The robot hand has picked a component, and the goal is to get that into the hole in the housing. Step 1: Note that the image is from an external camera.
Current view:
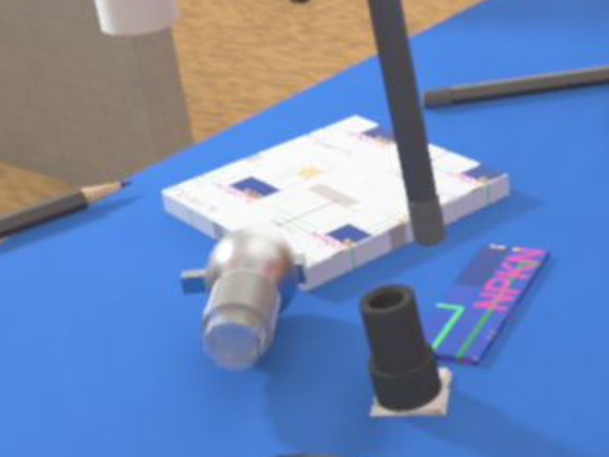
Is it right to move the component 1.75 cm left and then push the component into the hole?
Yes. It's already straight, so go ahead.
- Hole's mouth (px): (386, 297)
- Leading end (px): (430, 240)
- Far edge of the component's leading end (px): (429, 234)
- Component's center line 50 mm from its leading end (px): (401, 87)
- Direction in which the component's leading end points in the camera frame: [0.16, 0.90, 0.41]
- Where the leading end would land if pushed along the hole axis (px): (440, 285)
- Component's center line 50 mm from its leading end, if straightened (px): (397, 90)
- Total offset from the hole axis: 1.75 cm
